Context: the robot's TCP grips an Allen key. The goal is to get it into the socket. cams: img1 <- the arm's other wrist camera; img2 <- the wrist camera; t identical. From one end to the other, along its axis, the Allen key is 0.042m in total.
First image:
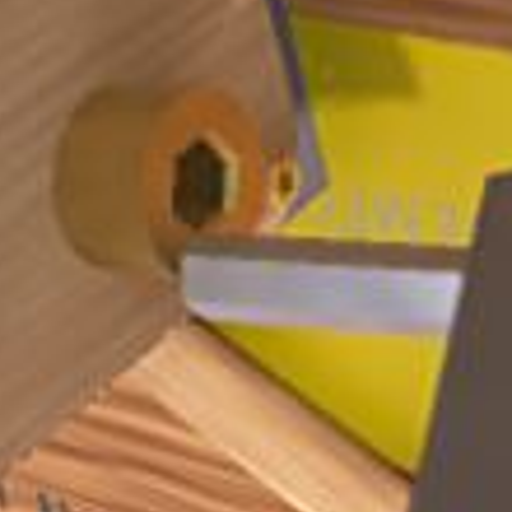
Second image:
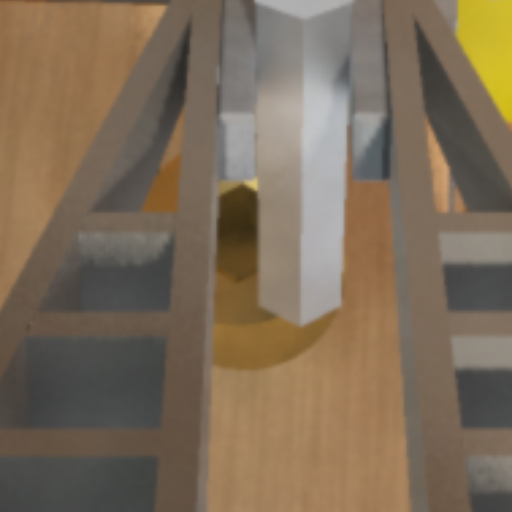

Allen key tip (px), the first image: (199, 275)
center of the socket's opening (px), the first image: (205, 185)
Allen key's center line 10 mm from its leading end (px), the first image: (317, 283)
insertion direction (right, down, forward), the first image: [-0.81, -0.08, 0.58]
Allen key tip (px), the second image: (299, 287)
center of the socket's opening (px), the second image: (240, 226)
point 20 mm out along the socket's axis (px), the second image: (218, 101)
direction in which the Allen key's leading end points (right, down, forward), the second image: [0.00, 0.70, 0.72]
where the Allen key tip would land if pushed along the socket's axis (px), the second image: (301, 297)
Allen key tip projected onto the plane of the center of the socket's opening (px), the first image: (180, 272)
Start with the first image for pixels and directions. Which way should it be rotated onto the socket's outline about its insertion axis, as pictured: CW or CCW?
CW
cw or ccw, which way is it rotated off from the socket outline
ccw
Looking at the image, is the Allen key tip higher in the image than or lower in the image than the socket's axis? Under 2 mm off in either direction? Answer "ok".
lower
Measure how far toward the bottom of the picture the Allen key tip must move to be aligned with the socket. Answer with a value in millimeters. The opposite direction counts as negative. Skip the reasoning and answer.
-7
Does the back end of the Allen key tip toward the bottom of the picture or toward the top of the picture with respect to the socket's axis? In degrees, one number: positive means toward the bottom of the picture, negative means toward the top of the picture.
-2
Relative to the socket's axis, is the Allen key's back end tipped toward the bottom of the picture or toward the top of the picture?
up
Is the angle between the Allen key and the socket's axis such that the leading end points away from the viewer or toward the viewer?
toward
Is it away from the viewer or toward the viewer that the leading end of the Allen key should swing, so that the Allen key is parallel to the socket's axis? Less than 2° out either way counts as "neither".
away
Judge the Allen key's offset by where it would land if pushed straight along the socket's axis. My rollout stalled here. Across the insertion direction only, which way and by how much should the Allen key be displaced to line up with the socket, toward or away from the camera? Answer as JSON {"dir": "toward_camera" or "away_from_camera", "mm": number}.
{"dir": "away_from_camera", "mm": 2}
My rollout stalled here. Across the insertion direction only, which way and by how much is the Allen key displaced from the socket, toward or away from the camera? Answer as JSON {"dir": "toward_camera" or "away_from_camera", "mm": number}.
{"dir": "toward_camera", "mm": 2}
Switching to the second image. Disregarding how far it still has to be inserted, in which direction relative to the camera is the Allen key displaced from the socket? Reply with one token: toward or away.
toward
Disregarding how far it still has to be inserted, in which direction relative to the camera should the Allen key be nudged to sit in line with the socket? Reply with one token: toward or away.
away
